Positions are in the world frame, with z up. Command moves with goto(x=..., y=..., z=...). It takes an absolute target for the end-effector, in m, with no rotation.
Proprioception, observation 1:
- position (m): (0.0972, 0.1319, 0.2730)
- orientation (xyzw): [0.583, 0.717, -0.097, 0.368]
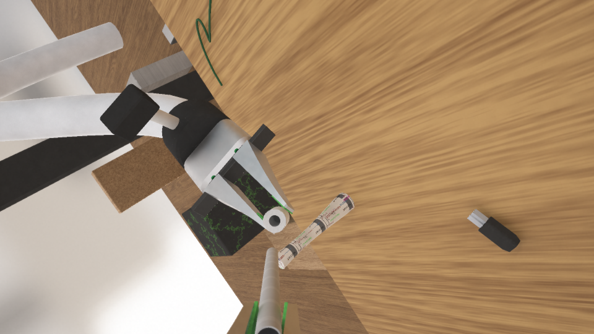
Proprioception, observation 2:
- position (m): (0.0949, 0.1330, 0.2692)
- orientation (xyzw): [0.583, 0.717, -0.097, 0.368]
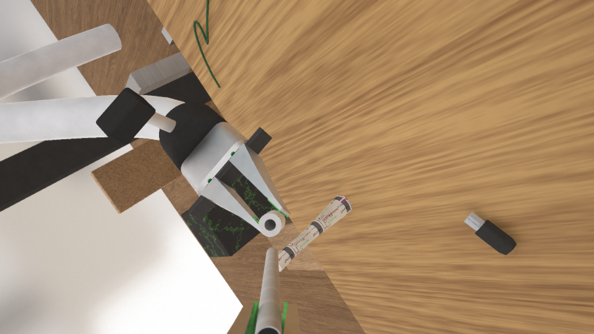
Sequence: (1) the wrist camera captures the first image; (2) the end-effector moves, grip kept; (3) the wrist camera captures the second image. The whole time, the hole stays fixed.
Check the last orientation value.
[0.583, 0.717, -0.097, 0.368]
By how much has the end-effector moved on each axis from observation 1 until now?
(-0.0023, 0.0011, -0.0038)
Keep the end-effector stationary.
goto(x=0.0949, y=0.1330, z=0.2692)
